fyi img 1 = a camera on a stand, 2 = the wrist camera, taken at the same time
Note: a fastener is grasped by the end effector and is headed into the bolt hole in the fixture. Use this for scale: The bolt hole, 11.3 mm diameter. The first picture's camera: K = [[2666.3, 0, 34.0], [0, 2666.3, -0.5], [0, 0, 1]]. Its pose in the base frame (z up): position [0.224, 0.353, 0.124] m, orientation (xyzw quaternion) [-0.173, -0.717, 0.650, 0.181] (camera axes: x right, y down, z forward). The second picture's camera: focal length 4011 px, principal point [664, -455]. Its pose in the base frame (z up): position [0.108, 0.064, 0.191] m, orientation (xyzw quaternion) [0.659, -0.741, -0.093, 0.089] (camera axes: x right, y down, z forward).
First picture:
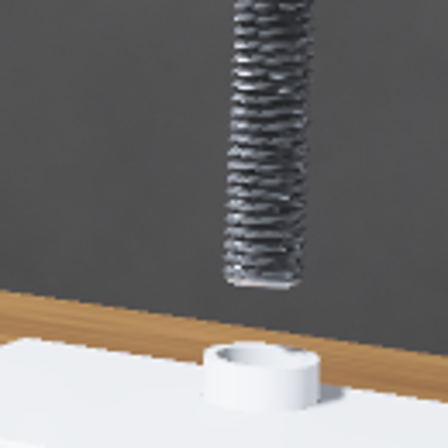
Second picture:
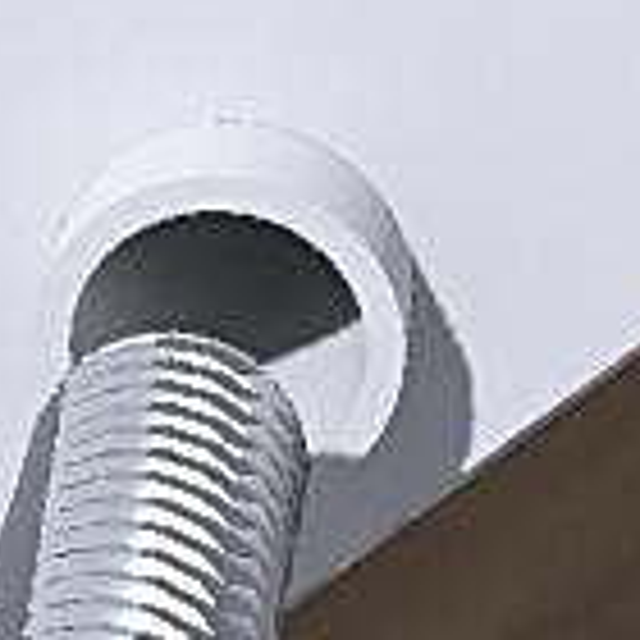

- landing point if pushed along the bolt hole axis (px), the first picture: [259, 357]
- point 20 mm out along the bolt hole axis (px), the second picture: [158, 620]

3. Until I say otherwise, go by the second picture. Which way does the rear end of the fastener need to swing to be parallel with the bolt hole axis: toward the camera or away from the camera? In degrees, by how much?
away, 0.1°
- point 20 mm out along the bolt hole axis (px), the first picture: [268, 193]
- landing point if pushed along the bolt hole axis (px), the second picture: [200, 333]
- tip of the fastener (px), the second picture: [172, 453]

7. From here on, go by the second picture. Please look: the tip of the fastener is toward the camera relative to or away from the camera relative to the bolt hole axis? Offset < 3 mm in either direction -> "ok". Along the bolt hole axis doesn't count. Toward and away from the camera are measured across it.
ok
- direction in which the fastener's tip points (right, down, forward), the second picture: [0.00, -0.25, 0.97]
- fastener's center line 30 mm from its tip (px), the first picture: [273, 34]
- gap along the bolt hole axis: 9.5 mm
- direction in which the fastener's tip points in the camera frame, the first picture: [-0.03, 0.99, 0.10]
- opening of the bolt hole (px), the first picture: [261, 355]
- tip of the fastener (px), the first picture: [263, 280]
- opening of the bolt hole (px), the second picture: [218, 348]

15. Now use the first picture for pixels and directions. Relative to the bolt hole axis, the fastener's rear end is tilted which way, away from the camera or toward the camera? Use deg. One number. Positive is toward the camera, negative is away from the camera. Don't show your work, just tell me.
0.5
